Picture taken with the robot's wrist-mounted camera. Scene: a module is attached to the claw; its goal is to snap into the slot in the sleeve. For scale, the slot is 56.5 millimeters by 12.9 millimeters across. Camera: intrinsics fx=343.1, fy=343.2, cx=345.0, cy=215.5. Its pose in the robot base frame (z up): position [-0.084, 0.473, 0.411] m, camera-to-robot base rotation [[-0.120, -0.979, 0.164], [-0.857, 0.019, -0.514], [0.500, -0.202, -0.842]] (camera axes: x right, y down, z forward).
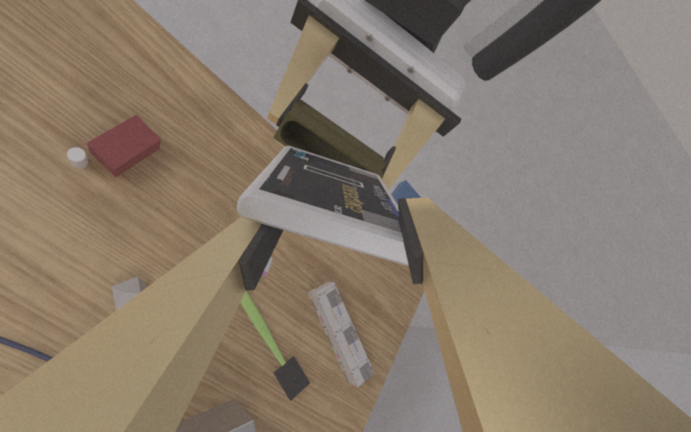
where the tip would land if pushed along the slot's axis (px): (333, 161)
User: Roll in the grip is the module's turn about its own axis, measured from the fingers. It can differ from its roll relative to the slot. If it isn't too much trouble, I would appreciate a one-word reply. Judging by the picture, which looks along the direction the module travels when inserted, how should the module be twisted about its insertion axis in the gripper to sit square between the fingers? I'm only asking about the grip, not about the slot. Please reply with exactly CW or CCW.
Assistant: CCW
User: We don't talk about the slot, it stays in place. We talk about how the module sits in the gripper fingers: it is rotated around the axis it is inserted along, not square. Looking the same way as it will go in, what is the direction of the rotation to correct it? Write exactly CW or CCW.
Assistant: CCW
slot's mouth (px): (328, 158)
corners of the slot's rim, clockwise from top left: (289, 116), (379, 178), (365, 196), (276, 137)
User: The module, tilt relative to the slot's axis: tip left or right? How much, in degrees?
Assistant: 3 deg left
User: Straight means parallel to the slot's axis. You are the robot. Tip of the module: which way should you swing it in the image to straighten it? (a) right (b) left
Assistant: a
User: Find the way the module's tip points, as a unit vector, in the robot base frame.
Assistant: [0.48, -0.45, -0.75]
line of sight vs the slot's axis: 16 deg
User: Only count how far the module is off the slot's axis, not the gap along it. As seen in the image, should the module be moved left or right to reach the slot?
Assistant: Left
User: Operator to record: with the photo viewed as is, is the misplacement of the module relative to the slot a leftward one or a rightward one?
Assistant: Rightward
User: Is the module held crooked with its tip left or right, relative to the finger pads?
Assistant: left
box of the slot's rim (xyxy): [276, 116, 379, 196]
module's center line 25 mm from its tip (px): (332, 178)
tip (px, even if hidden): (332, 167)
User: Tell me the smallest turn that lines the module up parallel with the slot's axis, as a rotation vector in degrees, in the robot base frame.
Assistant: [-5, -5, 0]
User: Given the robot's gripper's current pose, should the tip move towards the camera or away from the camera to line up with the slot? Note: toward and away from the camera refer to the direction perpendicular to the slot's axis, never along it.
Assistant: towards
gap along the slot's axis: 10.0 mm
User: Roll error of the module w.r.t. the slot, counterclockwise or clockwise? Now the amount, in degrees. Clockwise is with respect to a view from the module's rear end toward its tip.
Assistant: 16 deg counterclockwise
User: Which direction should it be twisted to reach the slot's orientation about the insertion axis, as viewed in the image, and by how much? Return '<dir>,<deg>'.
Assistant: clockwise,16
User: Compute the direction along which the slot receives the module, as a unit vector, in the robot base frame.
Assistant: [0.54, -0.52, -0.66]
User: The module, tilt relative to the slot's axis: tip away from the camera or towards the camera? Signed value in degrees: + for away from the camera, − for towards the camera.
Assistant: 7
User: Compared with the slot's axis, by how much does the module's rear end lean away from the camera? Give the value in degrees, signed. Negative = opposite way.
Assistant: -7
